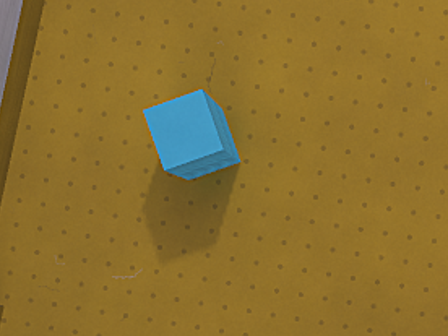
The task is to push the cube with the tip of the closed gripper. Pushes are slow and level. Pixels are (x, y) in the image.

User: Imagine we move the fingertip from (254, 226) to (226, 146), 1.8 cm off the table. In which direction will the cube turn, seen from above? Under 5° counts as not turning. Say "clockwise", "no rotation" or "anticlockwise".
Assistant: anticlockwise
